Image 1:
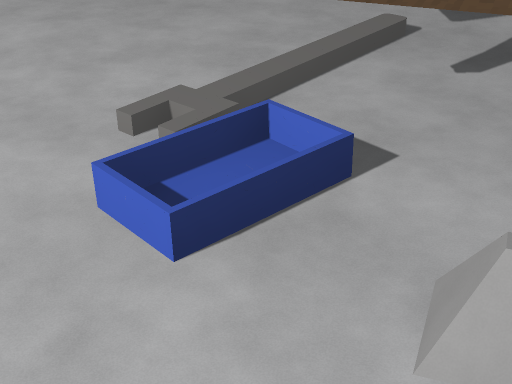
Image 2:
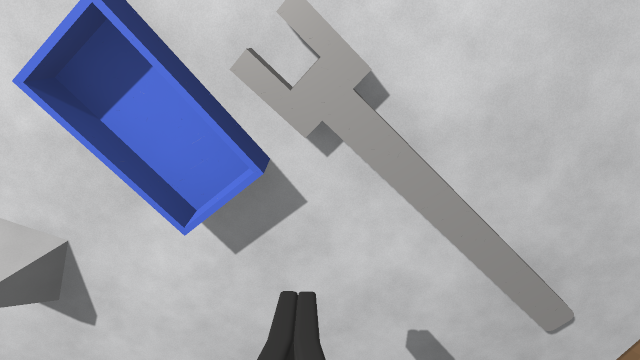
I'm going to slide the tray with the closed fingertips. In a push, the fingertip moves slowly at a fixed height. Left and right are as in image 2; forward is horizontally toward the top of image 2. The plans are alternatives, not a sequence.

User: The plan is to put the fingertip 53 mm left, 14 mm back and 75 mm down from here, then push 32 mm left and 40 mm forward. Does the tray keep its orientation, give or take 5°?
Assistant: No.

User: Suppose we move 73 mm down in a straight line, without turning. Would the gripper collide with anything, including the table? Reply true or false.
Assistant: false

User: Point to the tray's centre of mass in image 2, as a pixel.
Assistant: (157, 122)

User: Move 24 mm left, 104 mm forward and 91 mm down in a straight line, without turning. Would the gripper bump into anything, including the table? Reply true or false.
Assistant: true

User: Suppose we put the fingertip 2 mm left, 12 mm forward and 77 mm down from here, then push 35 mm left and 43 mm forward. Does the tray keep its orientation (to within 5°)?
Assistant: No
